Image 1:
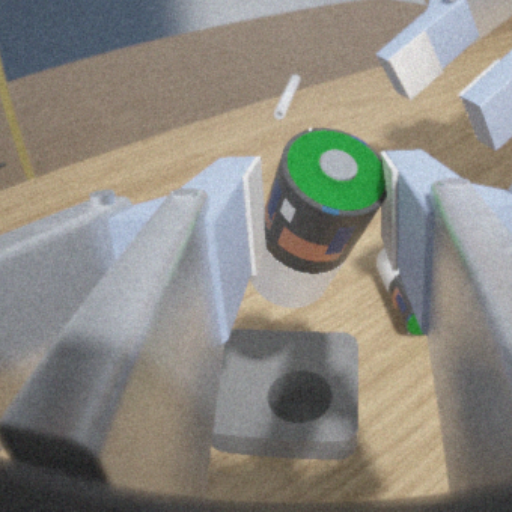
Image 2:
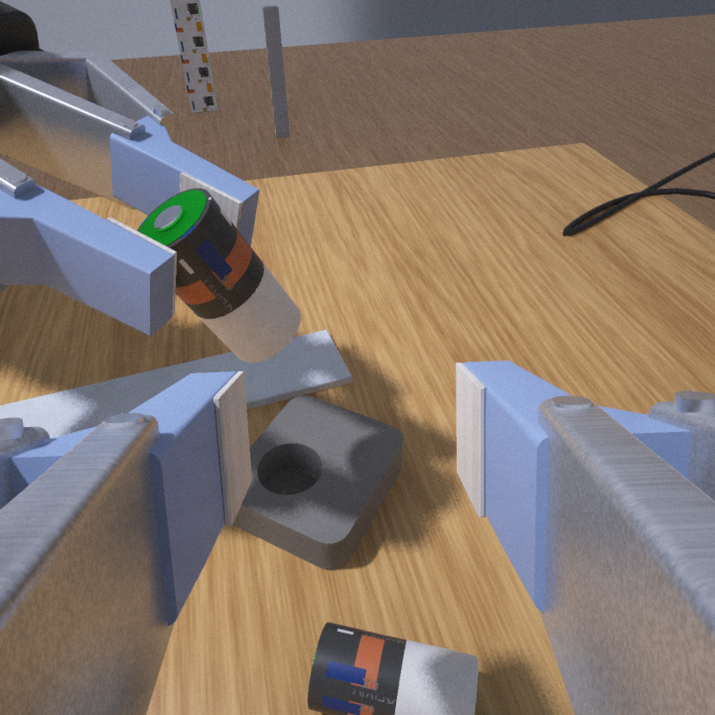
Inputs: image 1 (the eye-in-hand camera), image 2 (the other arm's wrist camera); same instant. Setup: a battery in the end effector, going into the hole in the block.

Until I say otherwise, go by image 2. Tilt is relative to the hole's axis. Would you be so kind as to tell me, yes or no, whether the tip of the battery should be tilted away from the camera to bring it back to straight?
No
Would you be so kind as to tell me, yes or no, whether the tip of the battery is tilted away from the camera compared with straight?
Yes
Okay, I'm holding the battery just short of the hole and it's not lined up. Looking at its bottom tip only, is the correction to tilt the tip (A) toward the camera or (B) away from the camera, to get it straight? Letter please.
A
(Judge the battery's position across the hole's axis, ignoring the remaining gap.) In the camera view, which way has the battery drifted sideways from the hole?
To the left
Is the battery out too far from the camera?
No
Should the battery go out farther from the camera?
Yes
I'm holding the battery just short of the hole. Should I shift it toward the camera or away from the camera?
I should shift it away from the camera.
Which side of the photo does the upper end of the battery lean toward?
The left.
